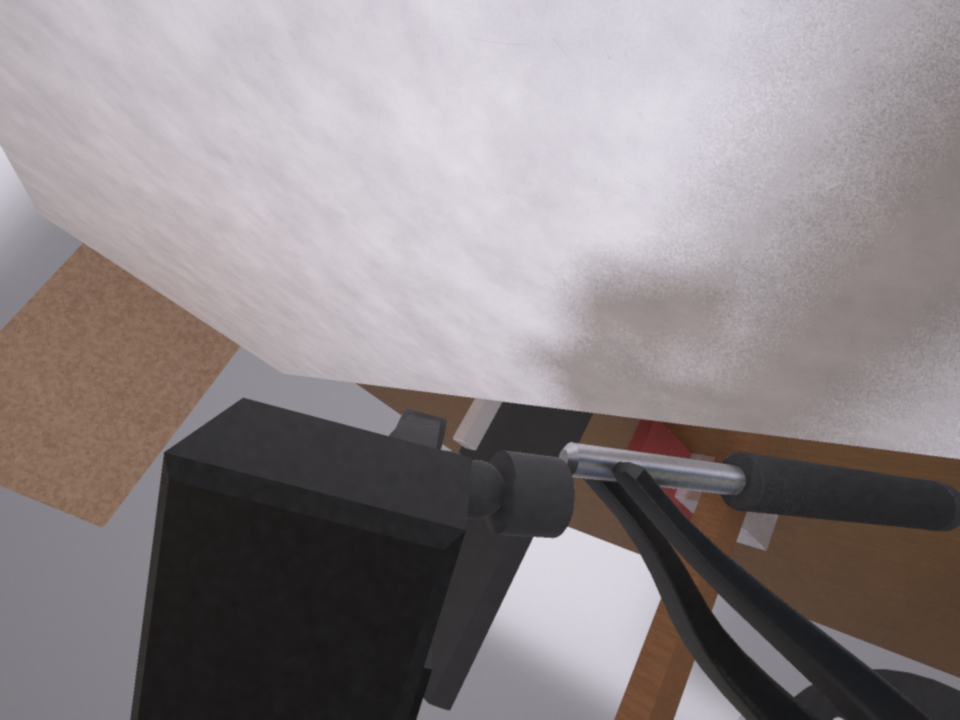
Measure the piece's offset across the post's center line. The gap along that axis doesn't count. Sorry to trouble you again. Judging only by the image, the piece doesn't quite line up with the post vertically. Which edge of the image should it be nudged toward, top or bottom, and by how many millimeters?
Top, 9.1 mm
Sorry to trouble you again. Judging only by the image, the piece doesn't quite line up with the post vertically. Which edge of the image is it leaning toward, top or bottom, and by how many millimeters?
Bottom, 9.1 mm
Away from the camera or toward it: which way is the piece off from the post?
toward
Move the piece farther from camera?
Yes
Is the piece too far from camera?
No
